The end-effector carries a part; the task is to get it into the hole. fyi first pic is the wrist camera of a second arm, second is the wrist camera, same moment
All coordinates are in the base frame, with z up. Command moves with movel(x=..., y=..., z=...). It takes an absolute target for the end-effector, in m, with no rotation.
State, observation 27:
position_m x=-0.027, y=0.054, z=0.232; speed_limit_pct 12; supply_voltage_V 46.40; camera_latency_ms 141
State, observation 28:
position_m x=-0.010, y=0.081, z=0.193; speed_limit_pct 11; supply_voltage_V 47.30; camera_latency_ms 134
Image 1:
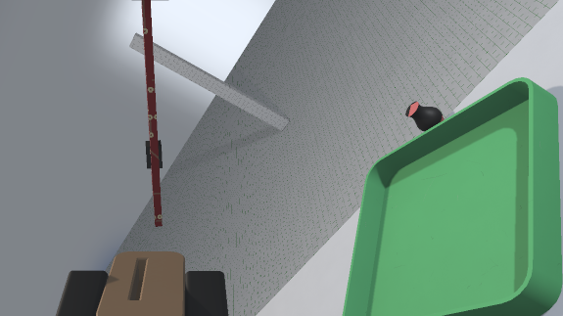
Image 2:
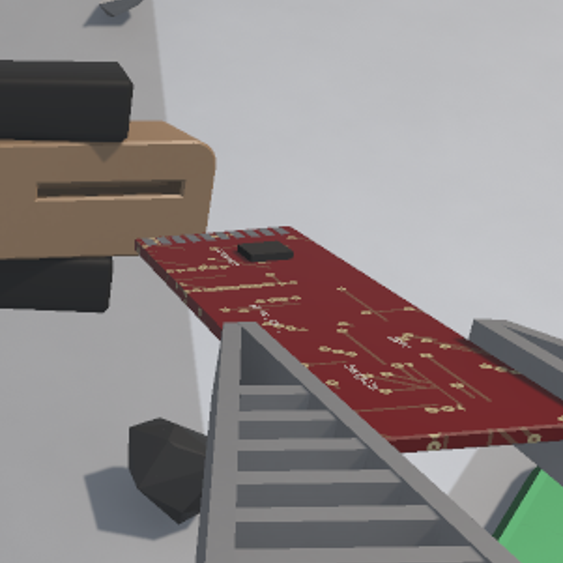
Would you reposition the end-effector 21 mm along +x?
movel(x=0.011, y=0.081, z=0.193)
